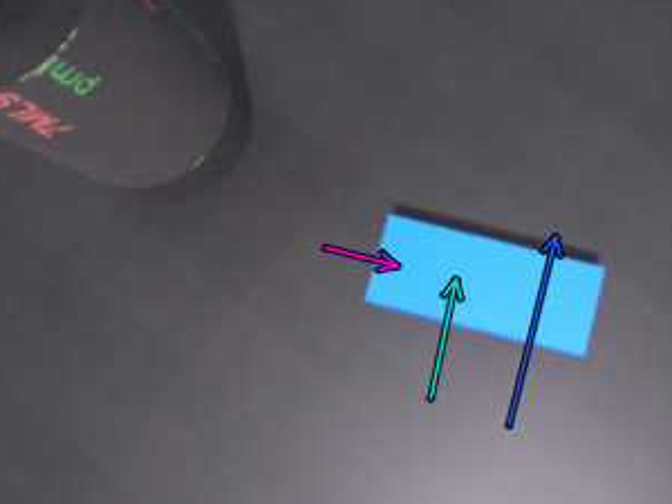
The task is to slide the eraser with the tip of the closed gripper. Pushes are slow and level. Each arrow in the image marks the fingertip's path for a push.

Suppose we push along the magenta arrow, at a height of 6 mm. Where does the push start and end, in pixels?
From [325, 247] to [397, 265]

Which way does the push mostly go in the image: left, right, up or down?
right

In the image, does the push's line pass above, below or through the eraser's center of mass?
Through it

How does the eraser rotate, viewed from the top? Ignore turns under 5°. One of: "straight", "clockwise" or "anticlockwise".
straight
